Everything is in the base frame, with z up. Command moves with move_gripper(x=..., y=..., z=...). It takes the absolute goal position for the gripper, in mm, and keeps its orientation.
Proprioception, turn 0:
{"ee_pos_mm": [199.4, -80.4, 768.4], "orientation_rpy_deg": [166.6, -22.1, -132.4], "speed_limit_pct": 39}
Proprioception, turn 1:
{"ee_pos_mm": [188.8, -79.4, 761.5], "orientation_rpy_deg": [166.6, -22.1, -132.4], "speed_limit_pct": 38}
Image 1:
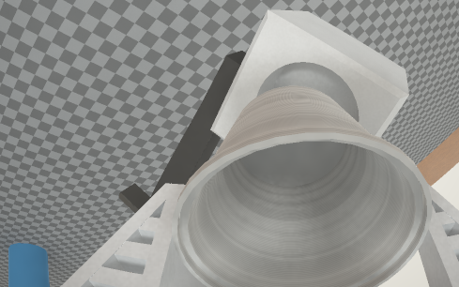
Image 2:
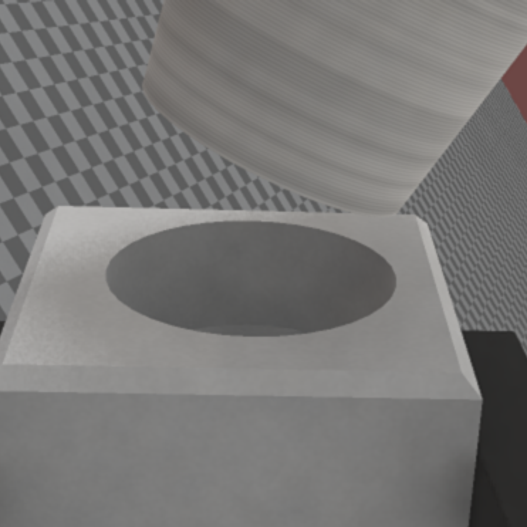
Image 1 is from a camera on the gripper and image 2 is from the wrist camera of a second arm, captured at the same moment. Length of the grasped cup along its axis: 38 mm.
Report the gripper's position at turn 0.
[199.4, -80.4, 768.4]
